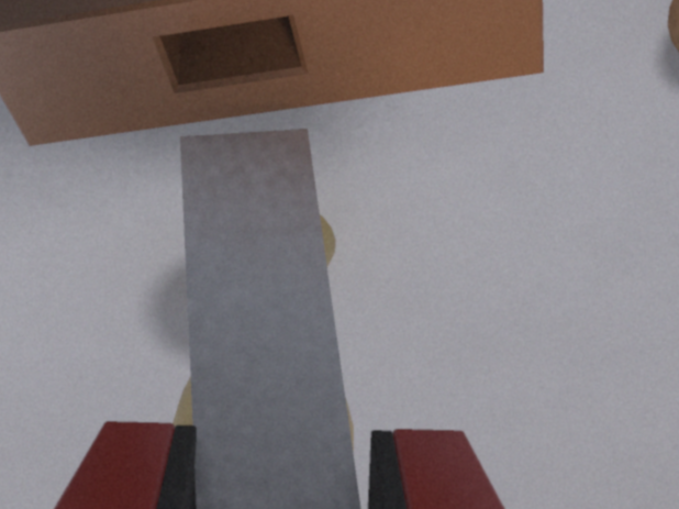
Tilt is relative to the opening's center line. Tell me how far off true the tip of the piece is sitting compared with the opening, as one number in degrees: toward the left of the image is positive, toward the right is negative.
4°
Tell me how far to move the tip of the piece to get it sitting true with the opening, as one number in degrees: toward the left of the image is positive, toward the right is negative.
-4°
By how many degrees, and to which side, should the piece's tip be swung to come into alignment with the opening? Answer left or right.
4 degrees, right
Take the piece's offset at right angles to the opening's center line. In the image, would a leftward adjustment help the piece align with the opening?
Yes
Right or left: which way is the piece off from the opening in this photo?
It's off to the right.
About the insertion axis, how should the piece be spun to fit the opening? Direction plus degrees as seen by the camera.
CCW 12°
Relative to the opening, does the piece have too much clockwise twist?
Yes.
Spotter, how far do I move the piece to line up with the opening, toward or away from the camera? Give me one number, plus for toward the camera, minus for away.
+8 mm
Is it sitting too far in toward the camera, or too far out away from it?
Too far out away from it
